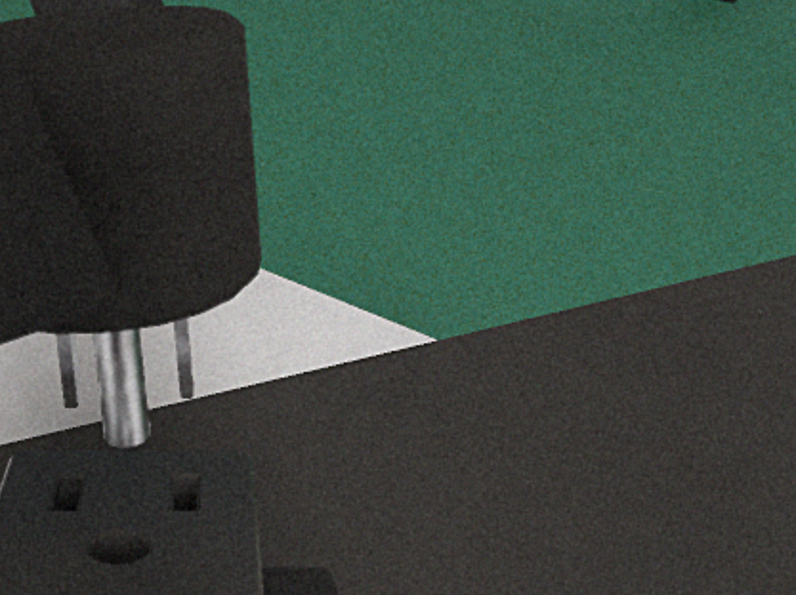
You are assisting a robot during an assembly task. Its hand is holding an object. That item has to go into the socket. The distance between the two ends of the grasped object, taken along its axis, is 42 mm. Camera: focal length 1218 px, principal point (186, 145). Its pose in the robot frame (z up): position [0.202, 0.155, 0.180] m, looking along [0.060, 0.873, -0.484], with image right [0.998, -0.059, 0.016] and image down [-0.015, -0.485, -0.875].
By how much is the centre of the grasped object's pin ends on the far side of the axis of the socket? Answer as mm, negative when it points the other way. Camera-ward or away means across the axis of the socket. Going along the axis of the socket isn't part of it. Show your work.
Tip at (129, 413), socket at (123, 515)
Gap along the axis ≈ 8.5 mm
Pushed straight in, it lands at (130, 485)
Its miss has a component of 29.8 px away from the camera
Scale that way ≈ 4.68 px/mm
Offset = 29.8 / 4.68 = 6.4 mm
Answer: 6.4
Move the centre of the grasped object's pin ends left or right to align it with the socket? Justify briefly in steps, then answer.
Tip at (129, 413), socket at (123, 515)
Gap along the axis ≈ 8.5 mm
Pushed straight in, it lands at (130, 485)
Its miss has a component of 8.0 px right
Scale that way ≈ 9.4 px/mm
Offset = 8.0 / 9.4 = 0.9 mm
Answer: left
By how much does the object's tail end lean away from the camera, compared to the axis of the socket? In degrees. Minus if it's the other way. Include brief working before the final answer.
If it were straight, the object would be seen about 65° from end-on
It's seen about 63° from end-on
Its tail end leans 65 - 63 = 2° toward the camera, so its tip points away from the camera
Answer: -2
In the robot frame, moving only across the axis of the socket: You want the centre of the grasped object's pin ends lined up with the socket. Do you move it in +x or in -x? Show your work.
Move right ≈ -0.9 mm, along [1.00, 0.00, 0.01]
Move away from the camera ≈ -6.4 mm, along [0.00, 0.96, -0.28]
x: -0.9 × 1.0 + -6.4 × 0.0 = -0.9 mm
Answer: -x
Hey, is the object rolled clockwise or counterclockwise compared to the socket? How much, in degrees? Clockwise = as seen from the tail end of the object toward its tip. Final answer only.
counterclockwise, 2 deg
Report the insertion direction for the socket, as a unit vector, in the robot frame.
[0.01, -0.28, -0.96]
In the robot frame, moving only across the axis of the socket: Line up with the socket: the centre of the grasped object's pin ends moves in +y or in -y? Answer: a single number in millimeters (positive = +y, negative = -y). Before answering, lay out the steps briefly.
Move right ≈ -0.9 mm, along [1.00, 0.00, 0.01]
Move away from the camera ≈ -6.4 mm, along [0.00, 0.96, -0.28]
y: -0.9 × 0.0 + -6.4 × 0.96 = -6.1 mm
Answer: -6.1
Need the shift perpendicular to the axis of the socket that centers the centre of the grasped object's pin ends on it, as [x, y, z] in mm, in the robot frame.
[-0.9, -6.1, 1.8]
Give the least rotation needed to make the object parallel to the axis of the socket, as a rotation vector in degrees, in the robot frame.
[-2, 4, -1]
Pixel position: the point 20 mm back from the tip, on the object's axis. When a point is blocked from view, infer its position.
(110, 238)
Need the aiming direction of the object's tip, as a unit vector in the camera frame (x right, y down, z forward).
[0.08, 0.96, 0.25]
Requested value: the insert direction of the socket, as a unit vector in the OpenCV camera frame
[0.01, 0.98, 0.22]
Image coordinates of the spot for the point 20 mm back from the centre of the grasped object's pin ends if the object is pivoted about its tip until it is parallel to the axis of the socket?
(125, 235)
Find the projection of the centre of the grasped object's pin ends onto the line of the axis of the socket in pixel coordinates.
(121, 440)
